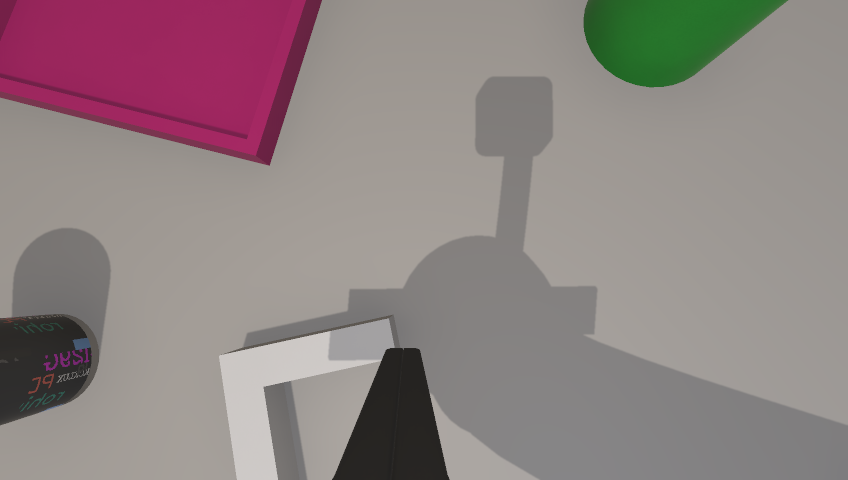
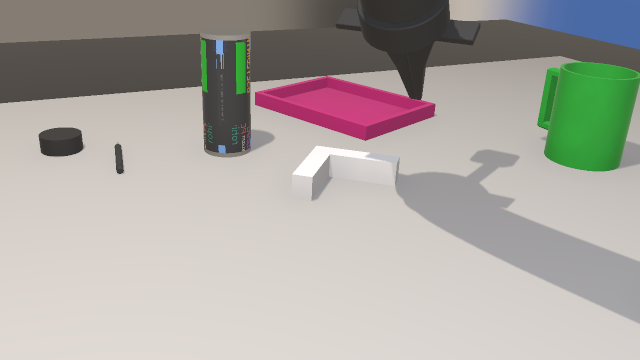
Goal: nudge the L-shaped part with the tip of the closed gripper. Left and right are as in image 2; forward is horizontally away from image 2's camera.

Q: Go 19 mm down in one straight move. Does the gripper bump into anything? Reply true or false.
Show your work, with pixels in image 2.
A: Path of the gripper's tip: (415, 98) to (414, 116)
Height above the table: 91 mm to 72 mm
Nothing is in the way.
Answer: false
